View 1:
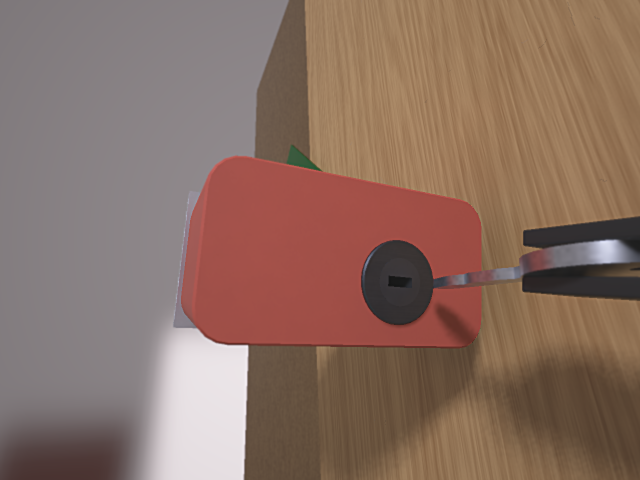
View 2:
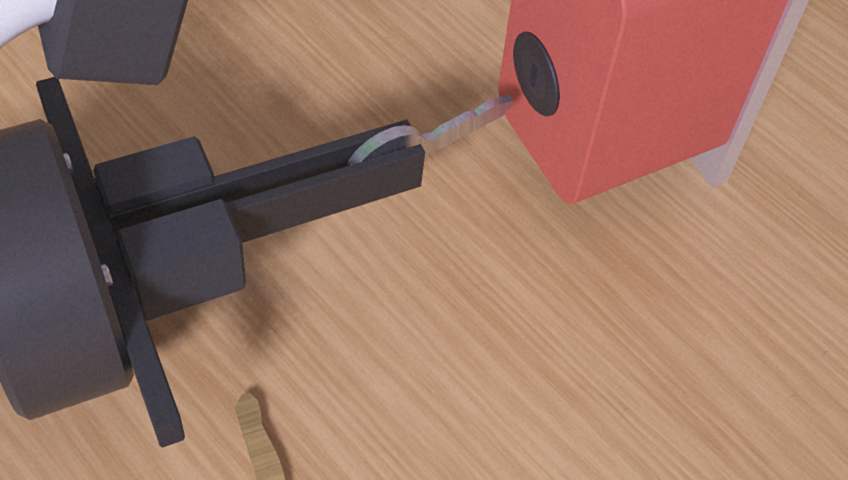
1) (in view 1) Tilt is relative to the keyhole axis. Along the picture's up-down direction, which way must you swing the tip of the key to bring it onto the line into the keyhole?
Upward
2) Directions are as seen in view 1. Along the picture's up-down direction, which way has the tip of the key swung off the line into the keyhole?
Downward
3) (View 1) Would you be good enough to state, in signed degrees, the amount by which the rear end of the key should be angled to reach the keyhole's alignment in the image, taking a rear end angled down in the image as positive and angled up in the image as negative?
+4.9°
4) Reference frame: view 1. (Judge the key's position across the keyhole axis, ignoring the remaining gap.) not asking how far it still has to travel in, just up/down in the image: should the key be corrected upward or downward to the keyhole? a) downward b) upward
b
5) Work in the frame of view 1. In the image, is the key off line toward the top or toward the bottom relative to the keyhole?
Toward the bottom
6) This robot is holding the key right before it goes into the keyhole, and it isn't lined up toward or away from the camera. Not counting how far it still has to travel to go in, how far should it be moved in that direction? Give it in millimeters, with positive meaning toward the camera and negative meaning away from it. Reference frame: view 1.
+7 mm
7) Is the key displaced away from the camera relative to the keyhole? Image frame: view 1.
Yes
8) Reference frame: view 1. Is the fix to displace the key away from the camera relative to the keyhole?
No
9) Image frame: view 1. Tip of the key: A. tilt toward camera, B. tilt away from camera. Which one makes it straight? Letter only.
B
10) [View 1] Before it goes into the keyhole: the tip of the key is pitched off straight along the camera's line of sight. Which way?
Toward the lens
